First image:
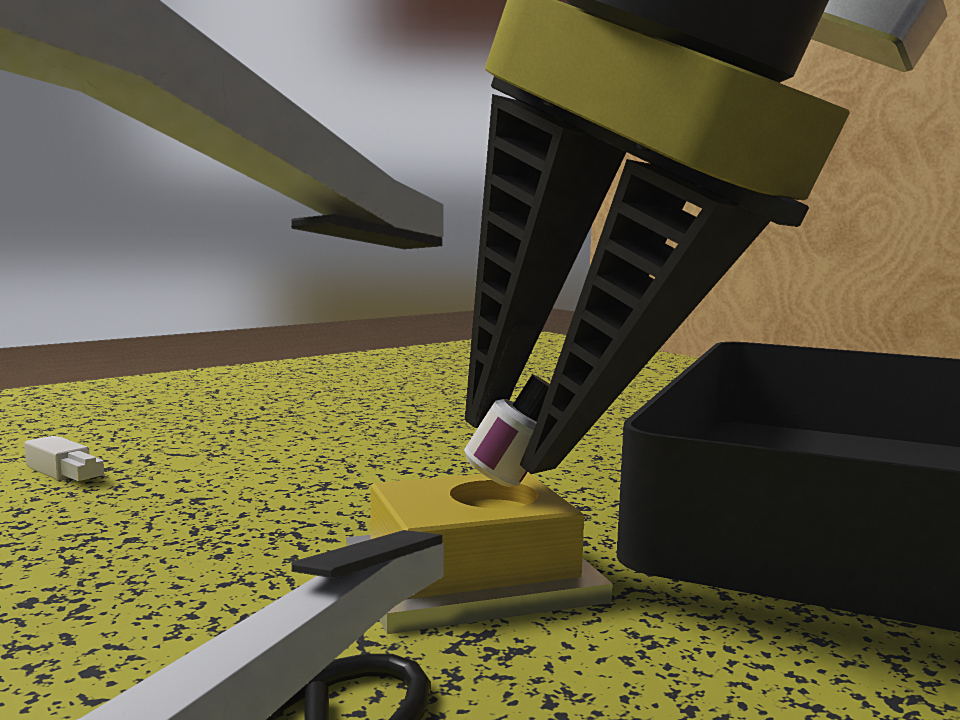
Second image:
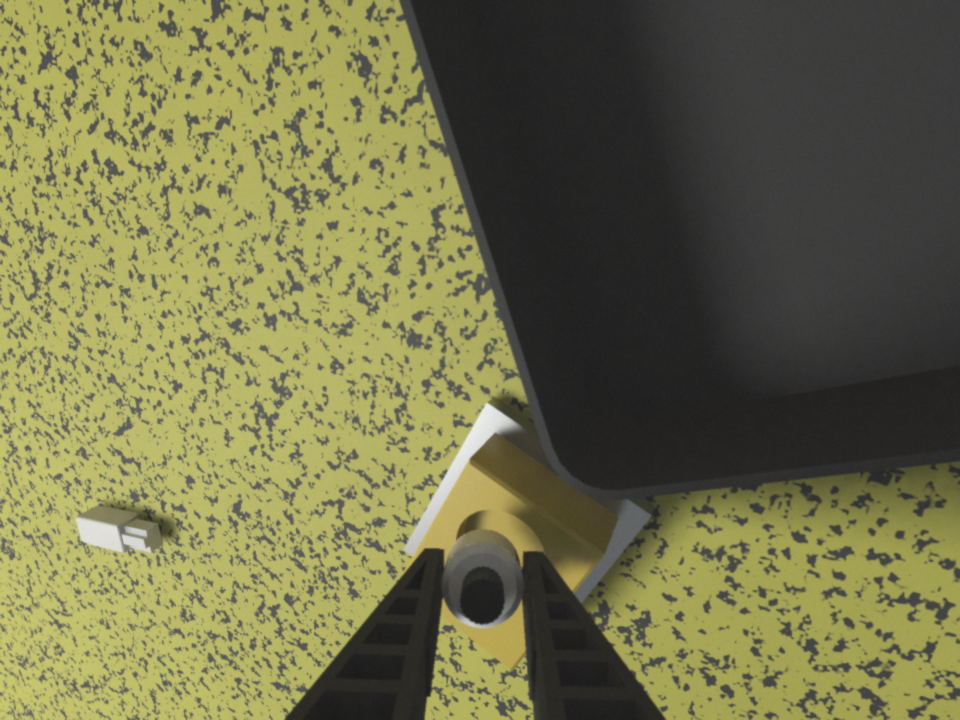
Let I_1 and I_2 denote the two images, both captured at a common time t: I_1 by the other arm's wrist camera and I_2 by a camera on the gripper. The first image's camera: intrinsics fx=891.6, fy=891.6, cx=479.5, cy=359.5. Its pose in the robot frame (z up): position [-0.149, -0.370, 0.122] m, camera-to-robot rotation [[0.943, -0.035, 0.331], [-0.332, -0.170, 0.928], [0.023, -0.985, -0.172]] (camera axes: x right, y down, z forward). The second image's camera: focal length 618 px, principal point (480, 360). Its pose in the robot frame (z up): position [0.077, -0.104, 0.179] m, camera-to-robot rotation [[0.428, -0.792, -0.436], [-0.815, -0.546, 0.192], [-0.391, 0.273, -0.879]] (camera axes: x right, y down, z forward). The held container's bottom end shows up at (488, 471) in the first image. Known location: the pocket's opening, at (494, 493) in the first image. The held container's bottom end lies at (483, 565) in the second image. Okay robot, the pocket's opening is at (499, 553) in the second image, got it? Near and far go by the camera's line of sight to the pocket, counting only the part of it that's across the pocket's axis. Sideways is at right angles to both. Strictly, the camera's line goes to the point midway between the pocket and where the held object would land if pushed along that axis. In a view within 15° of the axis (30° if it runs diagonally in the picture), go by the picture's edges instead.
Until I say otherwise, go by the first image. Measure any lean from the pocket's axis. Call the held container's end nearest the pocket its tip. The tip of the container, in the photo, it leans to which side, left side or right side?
left
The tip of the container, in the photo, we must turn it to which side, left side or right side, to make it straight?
right
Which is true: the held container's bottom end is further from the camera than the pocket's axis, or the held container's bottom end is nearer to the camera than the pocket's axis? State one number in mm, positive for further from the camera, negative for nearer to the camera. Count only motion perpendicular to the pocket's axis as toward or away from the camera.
1
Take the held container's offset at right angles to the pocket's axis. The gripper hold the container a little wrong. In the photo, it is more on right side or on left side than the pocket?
Left side
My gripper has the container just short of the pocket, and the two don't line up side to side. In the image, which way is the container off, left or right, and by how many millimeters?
Left, 2 mm
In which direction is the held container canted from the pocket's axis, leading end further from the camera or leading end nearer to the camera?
Nearer
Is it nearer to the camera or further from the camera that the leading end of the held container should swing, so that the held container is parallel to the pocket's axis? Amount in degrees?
3 degrees further
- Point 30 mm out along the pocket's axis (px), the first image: (496, 405)
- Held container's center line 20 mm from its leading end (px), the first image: (521, 421)
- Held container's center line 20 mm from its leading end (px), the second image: (482, 584)
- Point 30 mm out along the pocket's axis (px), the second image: (457, 616)
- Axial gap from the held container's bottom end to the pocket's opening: 7 mm
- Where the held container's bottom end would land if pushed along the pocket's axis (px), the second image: (492, 551)
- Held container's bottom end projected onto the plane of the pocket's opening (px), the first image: (488, 492)
